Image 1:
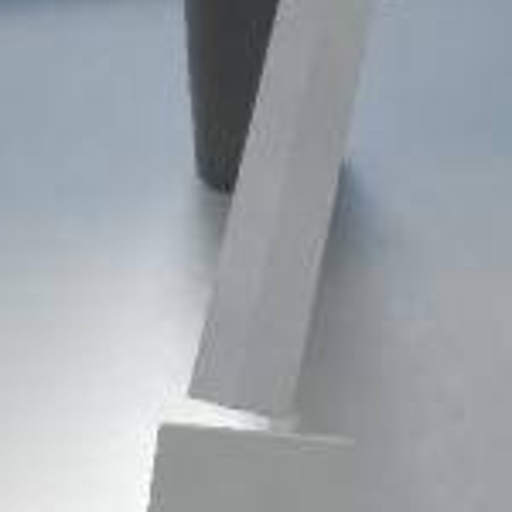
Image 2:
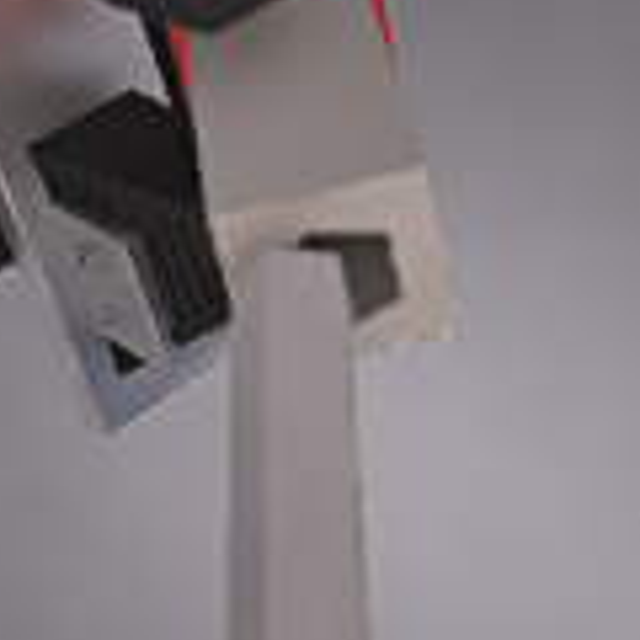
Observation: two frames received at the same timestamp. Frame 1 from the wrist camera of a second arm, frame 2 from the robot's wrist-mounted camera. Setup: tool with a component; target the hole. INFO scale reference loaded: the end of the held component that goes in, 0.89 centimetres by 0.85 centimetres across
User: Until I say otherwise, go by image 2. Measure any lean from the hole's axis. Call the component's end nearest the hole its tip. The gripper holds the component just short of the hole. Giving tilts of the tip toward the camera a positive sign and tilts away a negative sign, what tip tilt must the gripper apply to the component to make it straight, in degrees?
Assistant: -7.3°

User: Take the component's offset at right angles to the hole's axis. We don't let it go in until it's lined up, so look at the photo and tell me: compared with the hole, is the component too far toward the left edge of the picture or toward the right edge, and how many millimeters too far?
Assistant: Toward the left edge, 3 mm

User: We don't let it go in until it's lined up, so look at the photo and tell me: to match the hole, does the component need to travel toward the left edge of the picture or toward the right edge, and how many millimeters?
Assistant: Toward the right edge, 3 mm

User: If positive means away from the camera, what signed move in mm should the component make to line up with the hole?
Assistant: +2 mm

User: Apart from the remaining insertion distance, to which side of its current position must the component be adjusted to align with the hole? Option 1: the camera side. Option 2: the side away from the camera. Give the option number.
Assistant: 2

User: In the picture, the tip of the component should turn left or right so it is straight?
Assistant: left

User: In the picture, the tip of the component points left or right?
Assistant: right

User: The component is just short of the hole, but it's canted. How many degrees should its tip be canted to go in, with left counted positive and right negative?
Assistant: +7.2°
